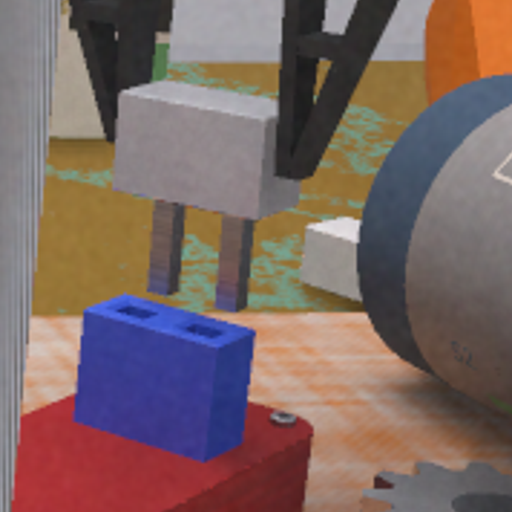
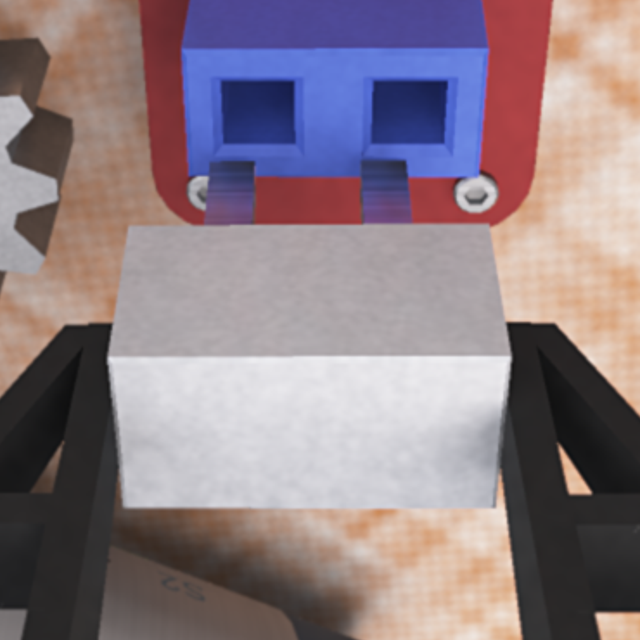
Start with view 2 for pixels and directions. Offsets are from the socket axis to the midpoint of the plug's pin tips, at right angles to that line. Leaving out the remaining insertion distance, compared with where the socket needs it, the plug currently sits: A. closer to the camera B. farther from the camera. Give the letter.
B
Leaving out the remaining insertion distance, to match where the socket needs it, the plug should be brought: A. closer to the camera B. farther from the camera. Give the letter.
A
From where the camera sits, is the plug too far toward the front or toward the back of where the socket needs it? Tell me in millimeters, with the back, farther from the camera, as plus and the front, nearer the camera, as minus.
+4.3 mm
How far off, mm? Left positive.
1.9 mm
